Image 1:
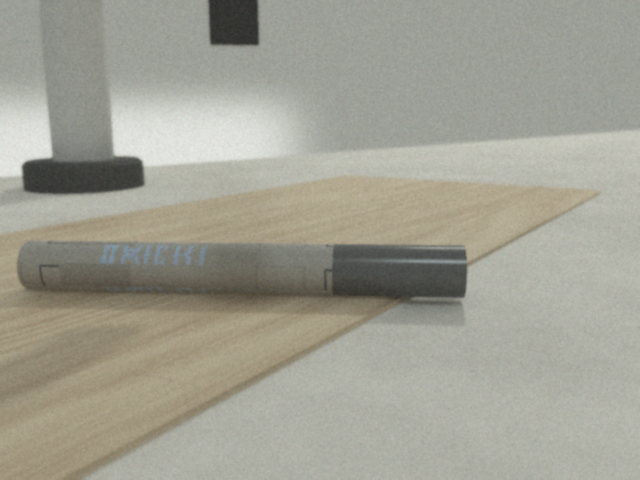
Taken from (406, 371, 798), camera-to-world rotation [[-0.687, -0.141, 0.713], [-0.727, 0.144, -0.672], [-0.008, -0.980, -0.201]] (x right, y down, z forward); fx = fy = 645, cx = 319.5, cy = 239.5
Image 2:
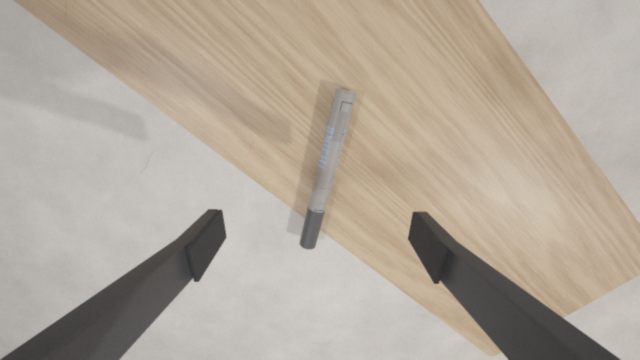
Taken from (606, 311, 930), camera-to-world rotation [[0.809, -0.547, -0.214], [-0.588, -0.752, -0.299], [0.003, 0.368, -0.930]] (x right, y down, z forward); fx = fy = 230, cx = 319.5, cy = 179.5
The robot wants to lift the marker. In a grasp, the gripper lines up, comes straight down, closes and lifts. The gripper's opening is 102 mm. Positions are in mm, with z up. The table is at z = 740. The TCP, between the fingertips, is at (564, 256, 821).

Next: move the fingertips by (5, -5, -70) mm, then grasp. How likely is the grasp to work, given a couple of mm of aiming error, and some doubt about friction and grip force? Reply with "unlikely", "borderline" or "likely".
borderline

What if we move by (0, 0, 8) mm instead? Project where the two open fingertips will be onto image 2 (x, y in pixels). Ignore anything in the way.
(218, 232) and (415, 234)

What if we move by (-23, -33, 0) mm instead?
(235, 279) and (401, 280)
